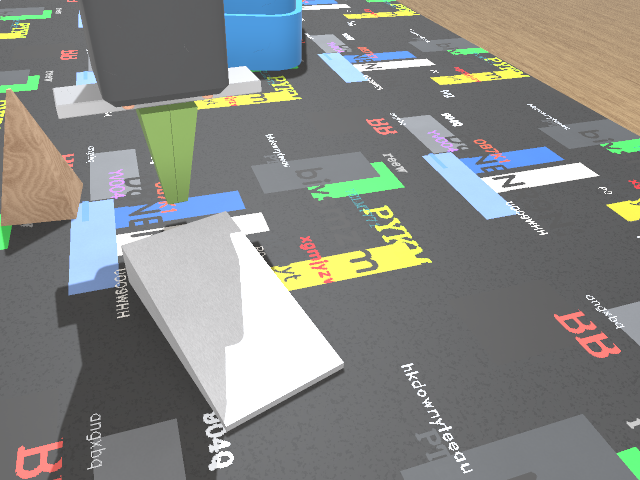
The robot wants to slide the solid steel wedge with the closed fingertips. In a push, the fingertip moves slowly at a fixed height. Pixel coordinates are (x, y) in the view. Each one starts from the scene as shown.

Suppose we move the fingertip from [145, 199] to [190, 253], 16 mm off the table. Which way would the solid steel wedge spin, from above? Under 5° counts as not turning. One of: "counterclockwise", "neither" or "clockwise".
neither

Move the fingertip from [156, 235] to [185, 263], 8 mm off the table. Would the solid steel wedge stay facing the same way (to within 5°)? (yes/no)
yes

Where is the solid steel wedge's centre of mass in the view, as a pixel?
[213, 293]
